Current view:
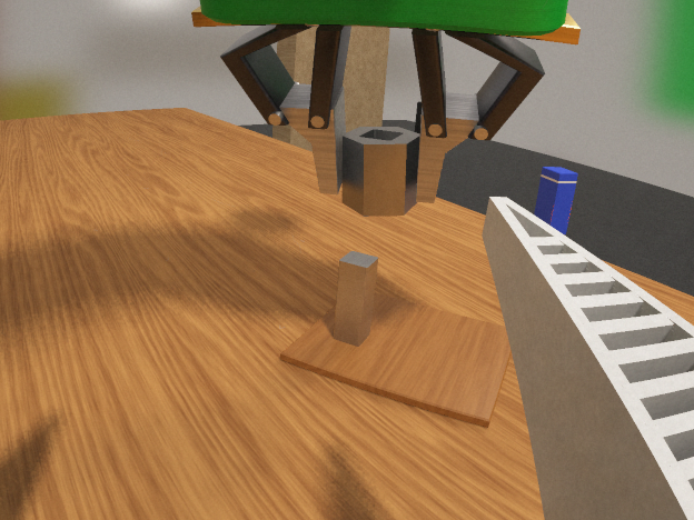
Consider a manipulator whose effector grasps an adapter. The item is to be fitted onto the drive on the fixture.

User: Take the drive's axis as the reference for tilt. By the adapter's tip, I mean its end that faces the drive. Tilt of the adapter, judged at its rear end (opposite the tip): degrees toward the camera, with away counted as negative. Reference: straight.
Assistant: 6°
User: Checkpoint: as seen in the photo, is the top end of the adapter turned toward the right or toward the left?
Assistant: left
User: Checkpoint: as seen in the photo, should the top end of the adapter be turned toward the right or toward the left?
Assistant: right
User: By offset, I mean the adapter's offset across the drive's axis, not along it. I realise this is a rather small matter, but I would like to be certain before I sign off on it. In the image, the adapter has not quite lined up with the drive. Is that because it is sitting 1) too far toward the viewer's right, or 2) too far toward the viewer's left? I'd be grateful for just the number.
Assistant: 1
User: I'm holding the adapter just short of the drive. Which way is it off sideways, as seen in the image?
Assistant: Right.
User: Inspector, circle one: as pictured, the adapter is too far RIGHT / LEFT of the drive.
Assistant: Right
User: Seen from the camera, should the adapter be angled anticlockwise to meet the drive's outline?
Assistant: Yes
